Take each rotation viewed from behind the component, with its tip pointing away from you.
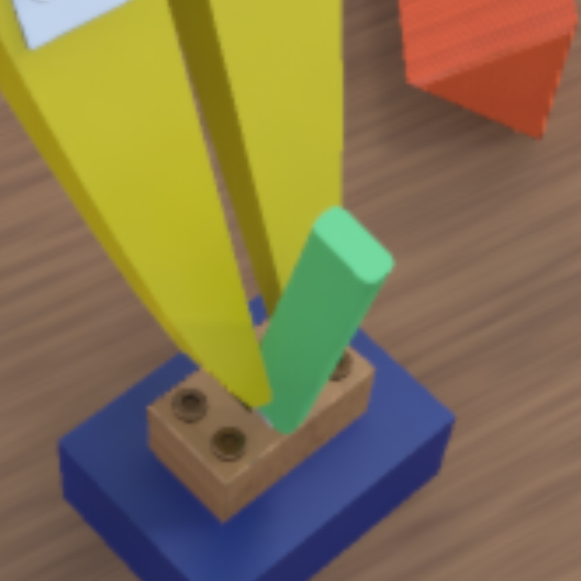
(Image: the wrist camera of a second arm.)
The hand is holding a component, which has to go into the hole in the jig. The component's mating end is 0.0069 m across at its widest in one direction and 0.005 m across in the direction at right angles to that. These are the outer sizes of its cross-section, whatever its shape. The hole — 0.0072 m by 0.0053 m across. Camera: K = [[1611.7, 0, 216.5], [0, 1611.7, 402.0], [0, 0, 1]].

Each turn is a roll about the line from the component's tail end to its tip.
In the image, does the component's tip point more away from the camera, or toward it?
away
